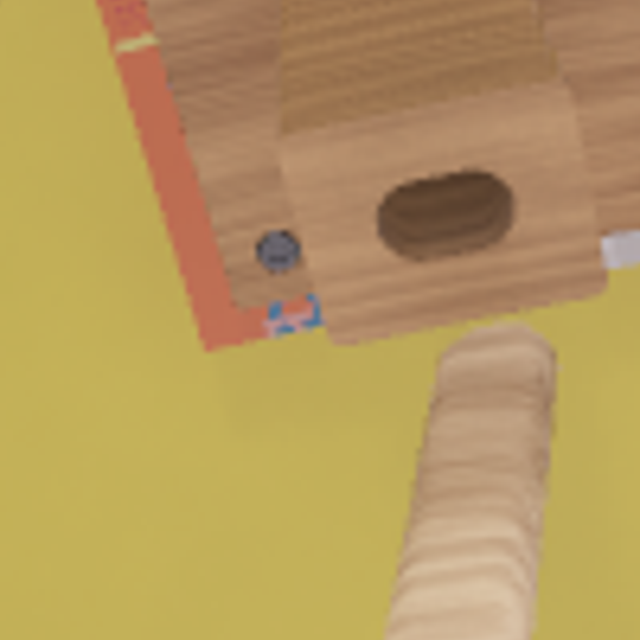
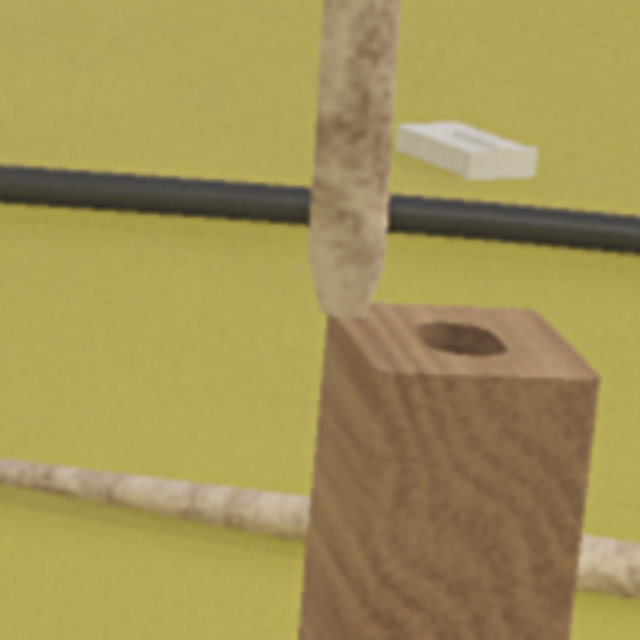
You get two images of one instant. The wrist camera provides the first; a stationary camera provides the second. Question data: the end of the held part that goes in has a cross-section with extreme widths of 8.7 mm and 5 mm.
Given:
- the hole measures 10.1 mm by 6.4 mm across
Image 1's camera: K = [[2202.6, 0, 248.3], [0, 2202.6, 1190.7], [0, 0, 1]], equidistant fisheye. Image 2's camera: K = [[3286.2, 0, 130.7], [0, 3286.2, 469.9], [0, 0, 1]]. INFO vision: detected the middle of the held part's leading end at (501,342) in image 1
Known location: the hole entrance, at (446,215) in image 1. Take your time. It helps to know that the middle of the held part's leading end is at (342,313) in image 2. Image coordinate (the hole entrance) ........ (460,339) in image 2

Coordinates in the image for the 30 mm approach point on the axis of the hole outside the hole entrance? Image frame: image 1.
(477,391)
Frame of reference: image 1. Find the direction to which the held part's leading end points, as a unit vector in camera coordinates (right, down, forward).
[0.16, -0.74, 0.66]
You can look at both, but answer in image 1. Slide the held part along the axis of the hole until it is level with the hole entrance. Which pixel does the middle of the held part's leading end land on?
(499,330)
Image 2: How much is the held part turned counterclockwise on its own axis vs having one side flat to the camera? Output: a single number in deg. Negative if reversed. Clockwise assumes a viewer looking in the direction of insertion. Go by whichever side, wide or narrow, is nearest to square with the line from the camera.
12.4
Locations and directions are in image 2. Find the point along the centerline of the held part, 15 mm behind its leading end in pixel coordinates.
(354,116)
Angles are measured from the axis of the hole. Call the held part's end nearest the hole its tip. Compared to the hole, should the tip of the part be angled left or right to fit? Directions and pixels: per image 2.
Left.
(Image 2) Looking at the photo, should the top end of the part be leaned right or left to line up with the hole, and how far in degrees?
Right, 2.0°
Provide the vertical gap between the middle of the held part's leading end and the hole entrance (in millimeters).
2.2 mm
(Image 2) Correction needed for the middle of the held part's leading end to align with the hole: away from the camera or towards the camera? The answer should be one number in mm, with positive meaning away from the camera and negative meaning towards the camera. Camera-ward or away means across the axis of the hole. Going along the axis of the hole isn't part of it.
4.1
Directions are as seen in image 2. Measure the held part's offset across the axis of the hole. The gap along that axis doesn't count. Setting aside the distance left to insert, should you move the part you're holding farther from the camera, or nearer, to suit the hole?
Farther
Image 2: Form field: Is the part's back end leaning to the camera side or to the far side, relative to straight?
The back end leans 8.2° to the far side.
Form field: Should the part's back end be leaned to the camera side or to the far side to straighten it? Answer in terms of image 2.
The back end should be leaned 8.2° to the camera side.
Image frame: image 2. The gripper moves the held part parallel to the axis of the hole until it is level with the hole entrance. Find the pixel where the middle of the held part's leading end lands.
(340,340)
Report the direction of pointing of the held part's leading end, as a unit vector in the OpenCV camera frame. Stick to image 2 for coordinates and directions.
[-0.05, 0.99, 0.15]
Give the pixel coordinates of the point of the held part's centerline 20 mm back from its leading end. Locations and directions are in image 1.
(482,473)
